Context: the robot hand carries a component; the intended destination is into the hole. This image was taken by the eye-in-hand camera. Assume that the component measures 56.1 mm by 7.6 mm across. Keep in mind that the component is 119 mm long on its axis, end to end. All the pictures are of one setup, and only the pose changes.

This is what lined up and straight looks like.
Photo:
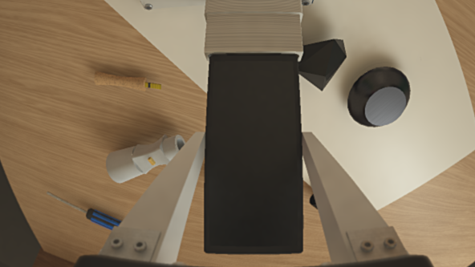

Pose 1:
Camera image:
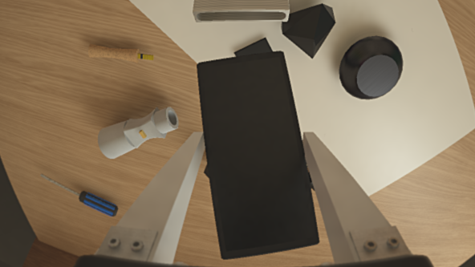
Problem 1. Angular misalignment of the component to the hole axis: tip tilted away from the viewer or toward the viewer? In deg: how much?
Away, 1°
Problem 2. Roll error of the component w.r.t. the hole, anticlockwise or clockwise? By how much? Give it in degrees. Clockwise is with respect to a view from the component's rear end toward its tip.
0°
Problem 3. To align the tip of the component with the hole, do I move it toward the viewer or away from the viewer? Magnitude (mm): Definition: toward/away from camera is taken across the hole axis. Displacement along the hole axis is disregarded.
Toward, 9.3 mm

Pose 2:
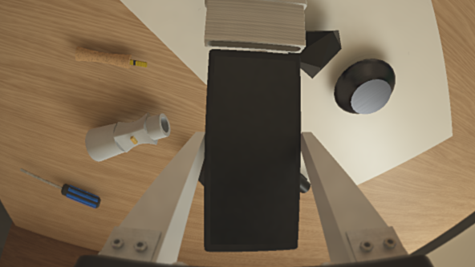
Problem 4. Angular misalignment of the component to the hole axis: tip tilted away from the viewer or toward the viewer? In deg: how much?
0°
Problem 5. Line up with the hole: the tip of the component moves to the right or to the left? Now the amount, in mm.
Left, 0.4 mm
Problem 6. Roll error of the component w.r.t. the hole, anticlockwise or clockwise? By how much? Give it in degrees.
0°
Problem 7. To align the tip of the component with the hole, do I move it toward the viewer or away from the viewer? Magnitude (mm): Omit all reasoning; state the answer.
Toward, 0.1 mm
